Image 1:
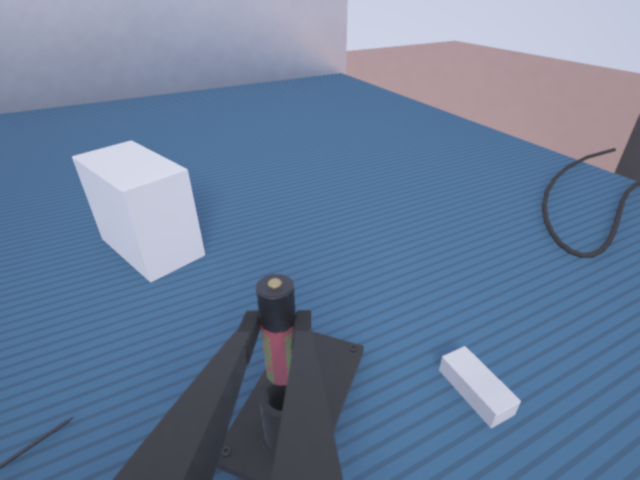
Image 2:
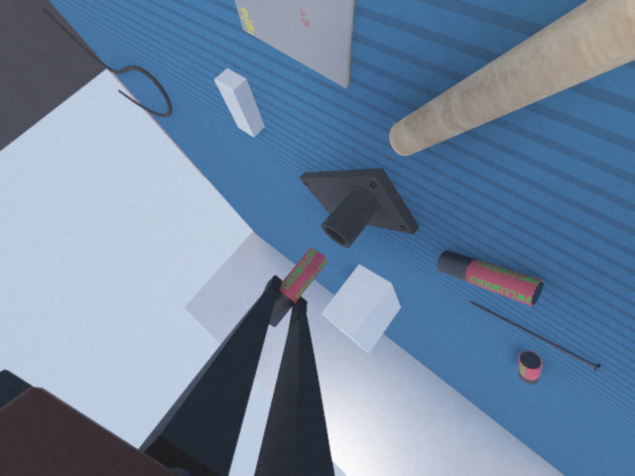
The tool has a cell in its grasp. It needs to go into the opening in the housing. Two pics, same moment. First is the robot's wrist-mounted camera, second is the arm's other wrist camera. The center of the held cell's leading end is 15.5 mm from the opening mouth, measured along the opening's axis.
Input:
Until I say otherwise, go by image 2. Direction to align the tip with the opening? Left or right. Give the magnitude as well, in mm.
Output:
right, 0.3 mm

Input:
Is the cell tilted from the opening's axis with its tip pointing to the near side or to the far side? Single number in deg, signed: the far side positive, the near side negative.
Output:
0.0
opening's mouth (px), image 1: x=284, y=393
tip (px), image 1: x=282, y=371
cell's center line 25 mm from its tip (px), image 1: x=279, y=332
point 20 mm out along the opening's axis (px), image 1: x=281, y=365
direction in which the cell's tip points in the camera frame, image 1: [0.00, 0.83, 0.55]
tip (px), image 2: x=319, y=254
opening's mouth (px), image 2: x=335, y=236
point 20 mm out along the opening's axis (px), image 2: x=315, y=260
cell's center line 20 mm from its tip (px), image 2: x=298, y=279
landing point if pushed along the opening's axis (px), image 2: x=334, y=235
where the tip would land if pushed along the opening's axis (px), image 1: x=284, y=393
